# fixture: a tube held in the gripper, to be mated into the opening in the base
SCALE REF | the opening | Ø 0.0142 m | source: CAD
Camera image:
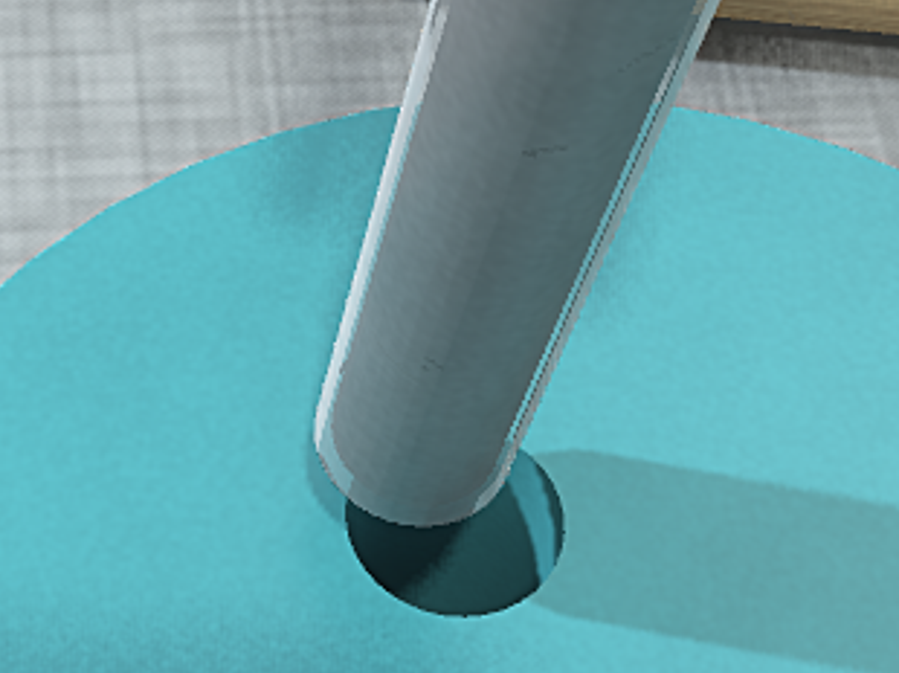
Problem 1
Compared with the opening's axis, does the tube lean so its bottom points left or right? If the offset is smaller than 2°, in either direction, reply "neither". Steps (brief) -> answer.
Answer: Bottom at (411, 444)
30 mm back along its center line: (516, 151)
If it were straight, that would be at (480, 140)
The difference has a component of 37.4 px right
At about 19.95 px/mm, that's 37.4 / 19.95 = 1.9 mm
Its back end leans asin(1.9 / 30) = 4° that way, so its bottom points left
So: left
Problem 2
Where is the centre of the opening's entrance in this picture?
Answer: (455, 518)
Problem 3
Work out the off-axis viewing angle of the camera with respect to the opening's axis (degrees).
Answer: 30
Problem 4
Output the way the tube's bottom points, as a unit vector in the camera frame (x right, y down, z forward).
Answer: [-0.10, 0.45, 0.88]
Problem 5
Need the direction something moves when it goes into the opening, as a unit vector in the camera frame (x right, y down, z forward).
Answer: [-0.04, 0.47, 0.88]
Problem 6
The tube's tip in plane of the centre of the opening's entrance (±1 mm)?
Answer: no
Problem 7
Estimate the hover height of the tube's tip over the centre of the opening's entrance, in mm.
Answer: 6.9
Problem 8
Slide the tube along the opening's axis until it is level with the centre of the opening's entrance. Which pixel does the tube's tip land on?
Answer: (398, 499)
